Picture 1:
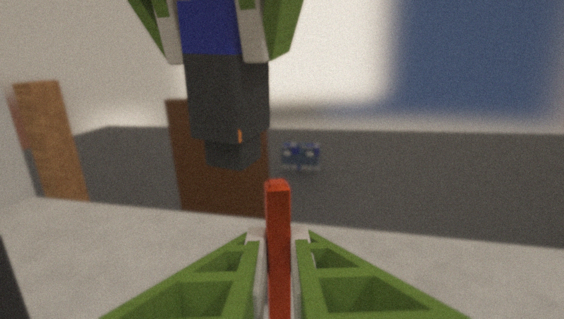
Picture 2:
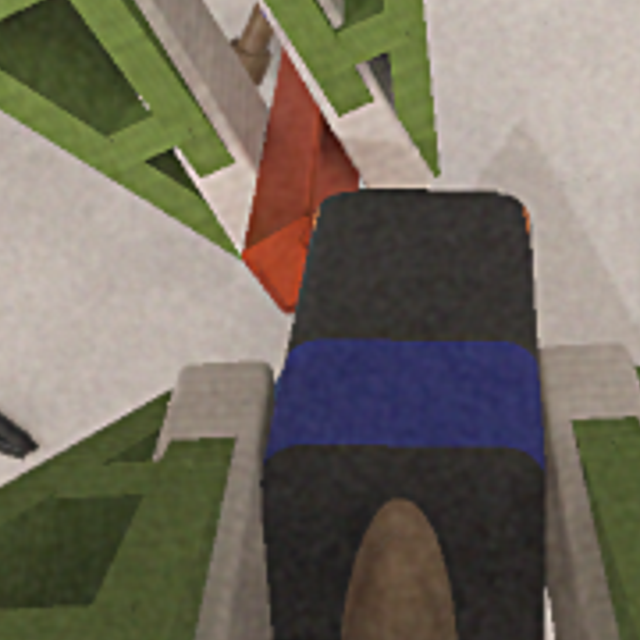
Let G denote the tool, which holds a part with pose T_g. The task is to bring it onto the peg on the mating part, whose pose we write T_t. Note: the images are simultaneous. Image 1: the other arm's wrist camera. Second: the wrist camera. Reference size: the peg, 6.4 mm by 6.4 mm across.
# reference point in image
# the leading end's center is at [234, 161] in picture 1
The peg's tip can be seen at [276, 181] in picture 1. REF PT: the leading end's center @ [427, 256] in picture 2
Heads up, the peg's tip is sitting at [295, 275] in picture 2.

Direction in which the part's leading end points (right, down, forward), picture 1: [0.00, 0.93, 0.36]
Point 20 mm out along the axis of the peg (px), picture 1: [275, 106]
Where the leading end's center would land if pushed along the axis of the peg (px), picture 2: [426, 216]
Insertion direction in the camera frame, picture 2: [0.01, -0.34, 0.94]
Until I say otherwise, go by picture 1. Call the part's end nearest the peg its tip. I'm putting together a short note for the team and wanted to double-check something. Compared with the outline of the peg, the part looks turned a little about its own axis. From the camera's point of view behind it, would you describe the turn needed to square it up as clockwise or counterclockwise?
Counterclockwise
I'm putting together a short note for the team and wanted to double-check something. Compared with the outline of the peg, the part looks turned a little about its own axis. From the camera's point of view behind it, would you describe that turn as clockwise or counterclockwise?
Clockwise
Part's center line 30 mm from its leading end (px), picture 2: [410, 512]
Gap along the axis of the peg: 5.9 mm
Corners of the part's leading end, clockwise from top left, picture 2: [349, 187], [503, 187], [502, 325], [353, 323]
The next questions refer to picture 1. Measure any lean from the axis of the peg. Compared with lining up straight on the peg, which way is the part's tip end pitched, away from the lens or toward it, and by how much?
Away from the lens, 3°
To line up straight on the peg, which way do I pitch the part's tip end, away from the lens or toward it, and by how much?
Toward the lens, 3°
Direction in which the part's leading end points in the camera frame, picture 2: [0.04, -0.30, 0.95]
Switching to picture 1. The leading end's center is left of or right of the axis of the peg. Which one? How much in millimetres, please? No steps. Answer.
Left, 10.9 mm
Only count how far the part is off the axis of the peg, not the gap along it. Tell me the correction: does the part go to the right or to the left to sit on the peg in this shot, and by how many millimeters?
To the right, 10.9 millimeters
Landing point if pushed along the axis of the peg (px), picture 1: [235, 182]
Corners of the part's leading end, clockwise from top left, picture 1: [205, 165], [228, 152], [262, 157], [241, 172]
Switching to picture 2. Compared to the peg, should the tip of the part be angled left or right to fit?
Left.
